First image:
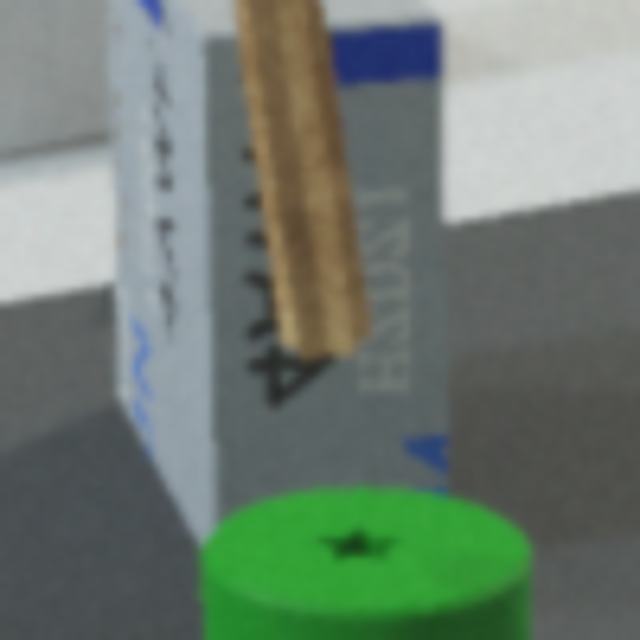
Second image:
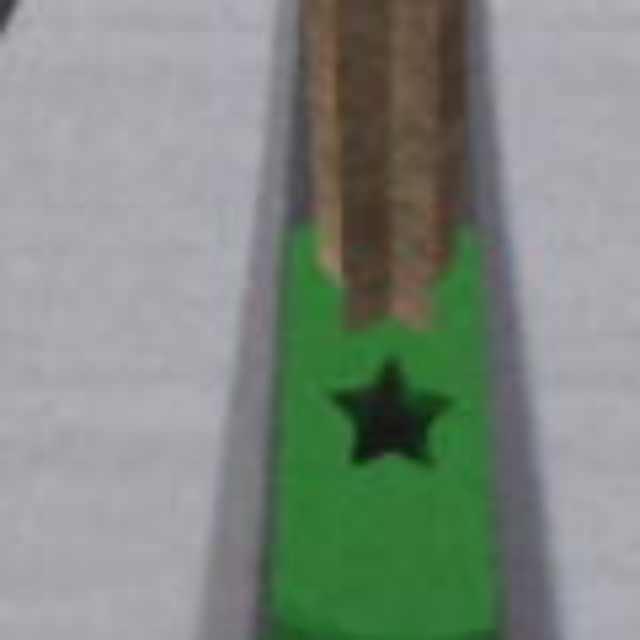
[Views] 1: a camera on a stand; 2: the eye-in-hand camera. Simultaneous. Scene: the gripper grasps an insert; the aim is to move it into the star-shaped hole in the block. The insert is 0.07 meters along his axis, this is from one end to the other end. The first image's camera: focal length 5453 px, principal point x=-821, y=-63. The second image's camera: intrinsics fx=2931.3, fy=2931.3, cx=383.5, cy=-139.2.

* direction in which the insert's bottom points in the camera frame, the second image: [0.01, 0.59, 0.81]
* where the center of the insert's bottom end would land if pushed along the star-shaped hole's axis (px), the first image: x=331, y=549
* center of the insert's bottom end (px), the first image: x=328, y=344
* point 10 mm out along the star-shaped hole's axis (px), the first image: x=358, y=448
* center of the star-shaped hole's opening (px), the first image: x=360, y=545
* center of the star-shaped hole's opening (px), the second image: x=392, y=416
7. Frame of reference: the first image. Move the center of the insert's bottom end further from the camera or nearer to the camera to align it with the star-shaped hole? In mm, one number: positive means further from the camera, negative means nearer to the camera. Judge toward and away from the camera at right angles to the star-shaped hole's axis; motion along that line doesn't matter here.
1
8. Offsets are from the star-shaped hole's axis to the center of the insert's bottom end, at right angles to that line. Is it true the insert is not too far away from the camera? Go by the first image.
Yes
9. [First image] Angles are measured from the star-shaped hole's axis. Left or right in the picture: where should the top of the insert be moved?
Right
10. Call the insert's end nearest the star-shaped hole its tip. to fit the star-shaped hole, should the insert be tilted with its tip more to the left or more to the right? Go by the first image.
left
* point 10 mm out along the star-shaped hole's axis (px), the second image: x=411, y=348
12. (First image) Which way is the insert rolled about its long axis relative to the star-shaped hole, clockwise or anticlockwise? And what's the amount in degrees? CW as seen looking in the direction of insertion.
0°
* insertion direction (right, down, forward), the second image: [-0.11, 0.58, 0.81]
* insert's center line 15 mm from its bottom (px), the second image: x=387, y=152
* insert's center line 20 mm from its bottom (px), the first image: x=298, y=145
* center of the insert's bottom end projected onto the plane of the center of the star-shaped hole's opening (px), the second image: x=351, y=430
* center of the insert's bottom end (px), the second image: x=388, y=282
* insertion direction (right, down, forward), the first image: [0.08, 0.96, 0.27]
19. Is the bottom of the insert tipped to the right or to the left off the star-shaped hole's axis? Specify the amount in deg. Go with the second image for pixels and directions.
7° right
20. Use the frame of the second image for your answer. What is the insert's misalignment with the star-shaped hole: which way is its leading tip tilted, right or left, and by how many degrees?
Right, 7 degrees
